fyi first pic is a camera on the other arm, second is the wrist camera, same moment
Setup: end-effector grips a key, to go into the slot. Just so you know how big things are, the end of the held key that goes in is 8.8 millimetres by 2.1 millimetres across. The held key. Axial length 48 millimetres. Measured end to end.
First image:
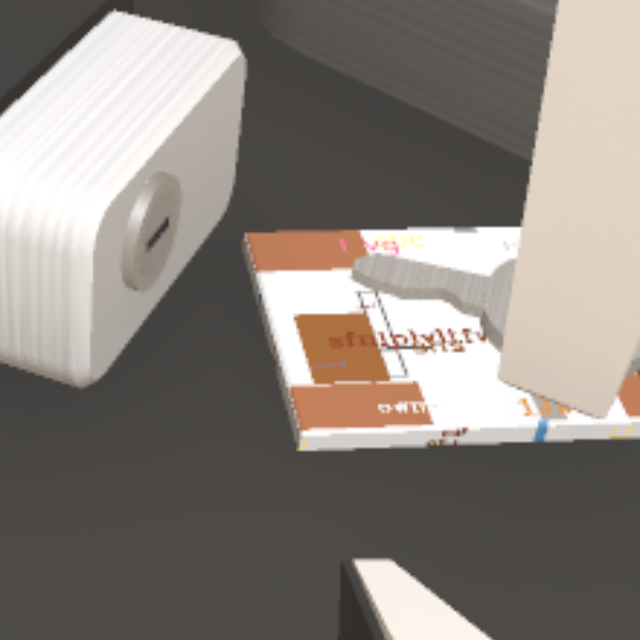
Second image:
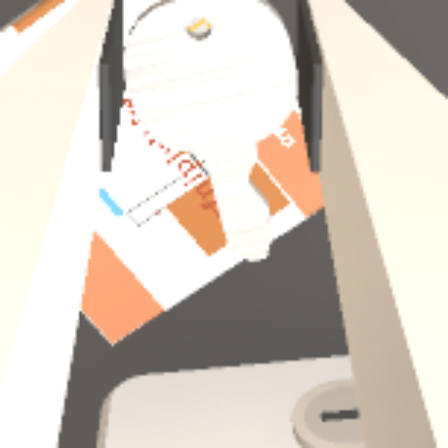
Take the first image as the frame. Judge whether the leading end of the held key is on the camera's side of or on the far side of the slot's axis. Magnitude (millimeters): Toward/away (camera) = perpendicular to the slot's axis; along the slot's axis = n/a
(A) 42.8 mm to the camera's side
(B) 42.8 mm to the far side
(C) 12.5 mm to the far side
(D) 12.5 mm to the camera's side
C
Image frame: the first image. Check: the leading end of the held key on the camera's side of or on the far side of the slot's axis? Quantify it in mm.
12.5 mm to the far side
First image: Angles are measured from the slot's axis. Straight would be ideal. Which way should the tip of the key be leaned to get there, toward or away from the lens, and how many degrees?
Away from the lens, 5.6°
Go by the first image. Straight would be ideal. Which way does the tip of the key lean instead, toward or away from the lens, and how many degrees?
Toward the lens, 5.6°
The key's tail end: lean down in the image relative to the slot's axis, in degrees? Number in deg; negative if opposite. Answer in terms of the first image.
-4.1
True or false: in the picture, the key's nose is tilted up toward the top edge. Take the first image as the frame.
False
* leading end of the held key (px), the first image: [353, 269]
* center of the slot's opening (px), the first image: [157, 234]
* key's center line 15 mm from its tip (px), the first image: [444, 288]
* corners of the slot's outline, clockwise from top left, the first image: [169, 213], [168, 226], [146, 255], [146, 242]
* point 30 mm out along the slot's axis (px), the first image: [335, 286]
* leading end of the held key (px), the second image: [258, 256]
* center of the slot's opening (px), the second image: [347, 414]
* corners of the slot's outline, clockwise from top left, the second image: [320, 412], [373, 407], [374, 416], [321, 421]
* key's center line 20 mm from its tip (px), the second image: [231, 152]
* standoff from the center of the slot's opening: 29.7 mm
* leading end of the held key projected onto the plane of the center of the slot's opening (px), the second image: [275, 404]
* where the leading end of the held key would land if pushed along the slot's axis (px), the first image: [185, 220]
